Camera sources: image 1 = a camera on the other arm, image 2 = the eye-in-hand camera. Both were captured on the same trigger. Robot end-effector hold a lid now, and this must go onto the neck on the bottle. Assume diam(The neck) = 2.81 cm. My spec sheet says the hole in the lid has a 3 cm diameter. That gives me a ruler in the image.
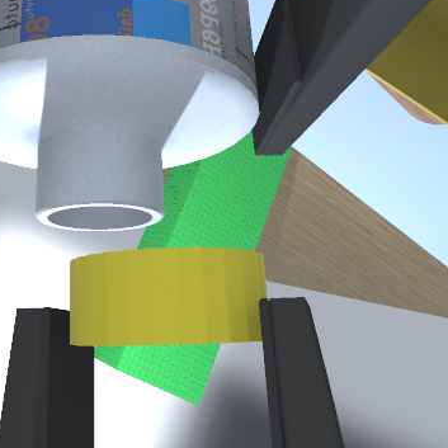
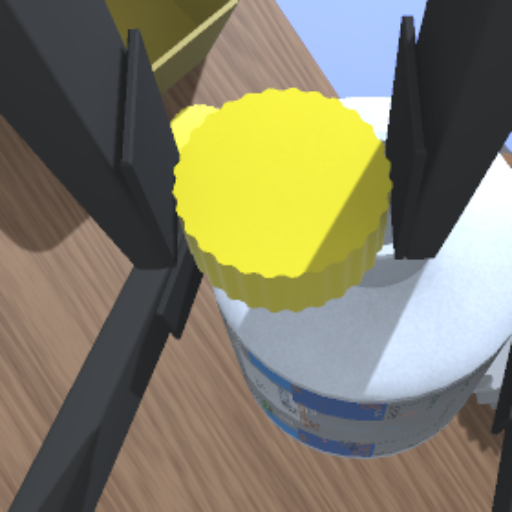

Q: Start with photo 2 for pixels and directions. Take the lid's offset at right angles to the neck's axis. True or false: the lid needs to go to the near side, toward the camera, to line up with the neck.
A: False
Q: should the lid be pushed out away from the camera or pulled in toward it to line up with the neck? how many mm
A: pushed out away from the camera, 11.5 mm
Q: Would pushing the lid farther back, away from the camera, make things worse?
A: No
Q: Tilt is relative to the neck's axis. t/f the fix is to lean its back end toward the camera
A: true
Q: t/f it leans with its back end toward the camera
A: false
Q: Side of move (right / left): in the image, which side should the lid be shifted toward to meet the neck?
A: Right
